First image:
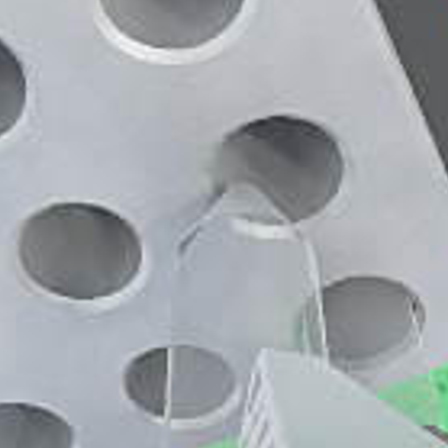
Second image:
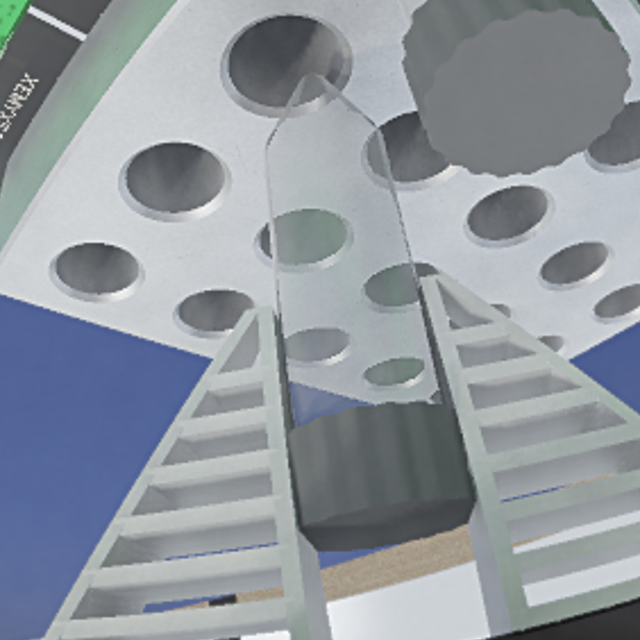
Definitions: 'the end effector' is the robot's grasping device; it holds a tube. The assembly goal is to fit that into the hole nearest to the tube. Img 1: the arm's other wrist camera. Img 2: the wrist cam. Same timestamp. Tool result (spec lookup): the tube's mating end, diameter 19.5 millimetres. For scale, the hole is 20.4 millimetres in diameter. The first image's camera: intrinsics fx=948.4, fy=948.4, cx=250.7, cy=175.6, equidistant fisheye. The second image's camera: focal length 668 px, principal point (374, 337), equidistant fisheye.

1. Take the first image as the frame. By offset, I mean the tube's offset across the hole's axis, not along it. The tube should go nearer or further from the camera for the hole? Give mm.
Nearer, 2.2 mm.
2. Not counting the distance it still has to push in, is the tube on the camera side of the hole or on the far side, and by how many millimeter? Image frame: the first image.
On the far side, 2.2 mm.
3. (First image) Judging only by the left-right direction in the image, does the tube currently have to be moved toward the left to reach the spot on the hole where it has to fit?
No
